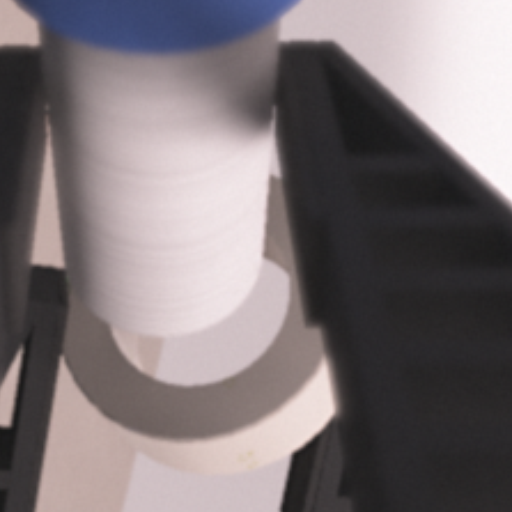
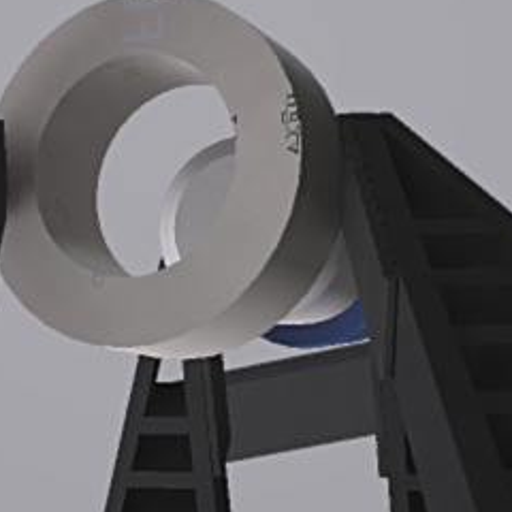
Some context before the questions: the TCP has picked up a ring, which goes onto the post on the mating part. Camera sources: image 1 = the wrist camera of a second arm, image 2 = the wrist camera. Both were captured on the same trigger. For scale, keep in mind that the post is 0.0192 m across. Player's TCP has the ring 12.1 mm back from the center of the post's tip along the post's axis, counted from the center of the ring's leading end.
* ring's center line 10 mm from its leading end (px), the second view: (138,165)
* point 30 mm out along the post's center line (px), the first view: (164,399)
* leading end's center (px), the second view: (189,187)

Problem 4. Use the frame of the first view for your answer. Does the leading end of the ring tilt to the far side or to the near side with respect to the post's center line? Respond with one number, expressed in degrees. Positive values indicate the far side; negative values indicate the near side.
-6.9

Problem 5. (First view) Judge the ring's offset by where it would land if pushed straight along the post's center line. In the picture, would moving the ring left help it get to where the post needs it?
Yes

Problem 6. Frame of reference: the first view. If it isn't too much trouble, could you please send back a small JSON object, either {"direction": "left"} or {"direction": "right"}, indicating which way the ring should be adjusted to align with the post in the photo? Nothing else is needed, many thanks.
{"direction": "left"}
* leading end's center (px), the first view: (197,294)
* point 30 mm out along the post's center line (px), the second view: (190,203)
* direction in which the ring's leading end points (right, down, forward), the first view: [-0.26, -0.53, -0.80]
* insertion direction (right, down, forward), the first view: [0.00, -0.65, -0.76]

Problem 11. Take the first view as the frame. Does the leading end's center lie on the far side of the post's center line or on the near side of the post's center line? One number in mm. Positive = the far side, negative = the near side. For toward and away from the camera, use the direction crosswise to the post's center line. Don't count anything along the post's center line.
3.1

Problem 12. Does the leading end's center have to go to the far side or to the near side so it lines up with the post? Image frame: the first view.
near side
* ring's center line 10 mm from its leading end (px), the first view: (220,329)
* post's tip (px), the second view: (248,227)

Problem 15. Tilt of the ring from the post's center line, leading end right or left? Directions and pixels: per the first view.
left
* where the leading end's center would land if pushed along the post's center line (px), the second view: (212,198)
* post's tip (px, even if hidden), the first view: (162,258)
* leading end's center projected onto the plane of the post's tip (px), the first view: (198,231)

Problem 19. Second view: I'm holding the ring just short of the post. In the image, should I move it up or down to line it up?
down

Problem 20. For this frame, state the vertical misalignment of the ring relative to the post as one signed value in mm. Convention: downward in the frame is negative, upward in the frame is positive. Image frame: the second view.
+3.0 mm
